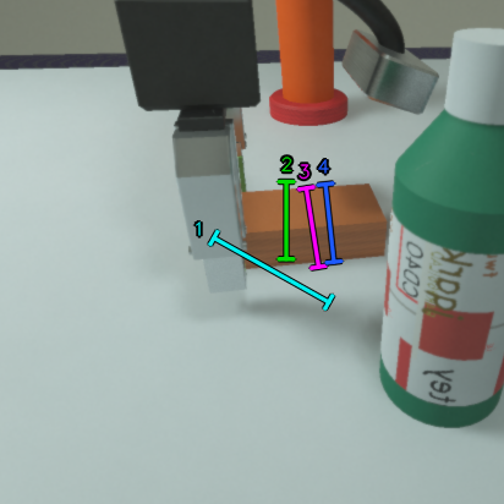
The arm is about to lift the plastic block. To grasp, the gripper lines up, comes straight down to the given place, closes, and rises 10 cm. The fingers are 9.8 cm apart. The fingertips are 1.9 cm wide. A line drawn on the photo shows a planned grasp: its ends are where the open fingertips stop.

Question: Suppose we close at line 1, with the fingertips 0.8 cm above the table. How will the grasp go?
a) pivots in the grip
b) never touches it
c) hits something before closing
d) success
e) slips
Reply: e
